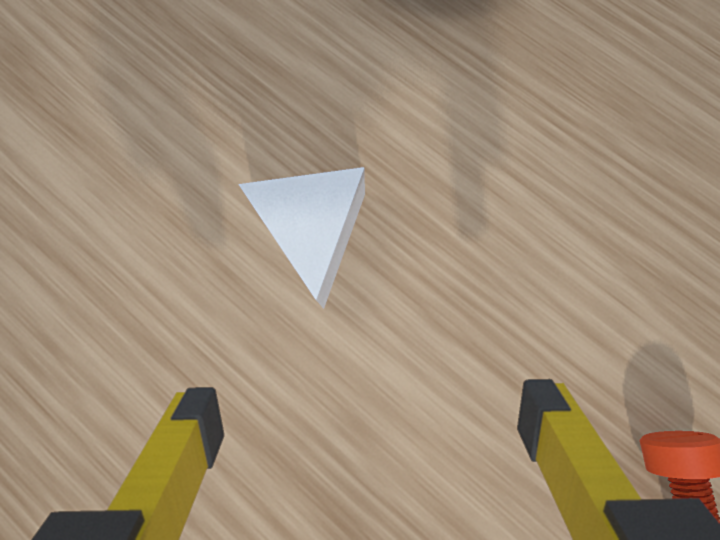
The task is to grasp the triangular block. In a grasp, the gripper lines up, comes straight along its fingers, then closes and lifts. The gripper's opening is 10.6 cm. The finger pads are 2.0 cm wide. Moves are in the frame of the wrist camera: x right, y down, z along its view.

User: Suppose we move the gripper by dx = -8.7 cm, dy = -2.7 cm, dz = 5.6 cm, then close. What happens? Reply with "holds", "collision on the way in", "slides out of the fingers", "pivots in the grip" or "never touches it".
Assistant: collision on the way in

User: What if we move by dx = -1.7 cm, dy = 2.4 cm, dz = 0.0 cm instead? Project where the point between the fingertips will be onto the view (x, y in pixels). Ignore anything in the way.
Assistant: [321, 475]

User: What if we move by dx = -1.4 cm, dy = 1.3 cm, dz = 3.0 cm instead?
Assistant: [335, 417]

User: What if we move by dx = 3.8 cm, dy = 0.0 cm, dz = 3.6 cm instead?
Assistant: [453, 382]

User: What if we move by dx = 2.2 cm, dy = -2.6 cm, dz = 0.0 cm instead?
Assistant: [432, 335]

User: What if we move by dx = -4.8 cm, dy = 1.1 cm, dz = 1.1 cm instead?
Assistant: [242, 428]

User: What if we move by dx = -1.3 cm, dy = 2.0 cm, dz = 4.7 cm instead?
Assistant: [338, 419]
